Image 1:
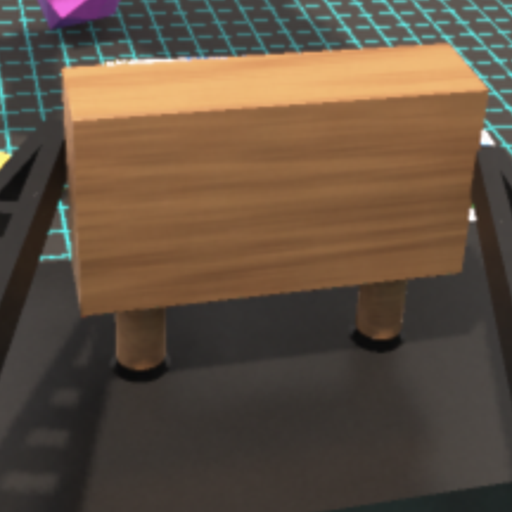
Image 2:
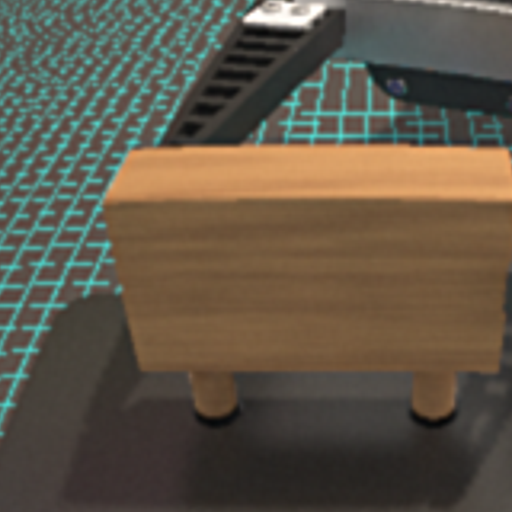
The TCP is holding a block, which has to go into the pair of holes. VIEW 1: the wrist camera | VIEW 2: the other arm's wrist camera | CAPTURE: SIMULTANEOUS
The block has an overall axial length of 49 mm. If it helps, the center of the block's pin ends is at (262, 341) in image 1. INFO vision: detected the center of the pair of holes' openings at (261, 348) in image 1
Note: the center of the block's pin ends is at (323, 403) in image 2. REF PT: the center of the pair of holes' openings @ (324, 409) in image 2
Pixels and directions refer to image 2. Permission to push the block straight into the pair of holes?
Yes. It's lined up and straight, so guide it straight in.

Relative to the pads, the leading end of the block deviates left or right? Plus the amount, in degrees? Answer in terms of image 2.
0.0°

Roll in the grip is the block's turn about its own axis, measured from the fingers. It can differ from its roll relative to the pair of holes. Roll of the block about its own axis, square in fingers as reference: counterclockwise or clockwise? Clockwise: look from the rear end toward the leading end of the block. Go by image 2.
Counterclockwise
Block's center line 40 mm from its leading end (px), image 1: (273, 130)
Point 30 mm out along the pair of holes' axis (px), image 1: (270, 195)
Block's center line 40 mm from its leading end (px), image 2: (312, 219)
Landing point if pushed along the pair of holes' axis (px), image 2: (324, 409)
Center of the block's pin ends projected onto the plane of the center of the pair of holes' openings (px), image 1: (262, 348)
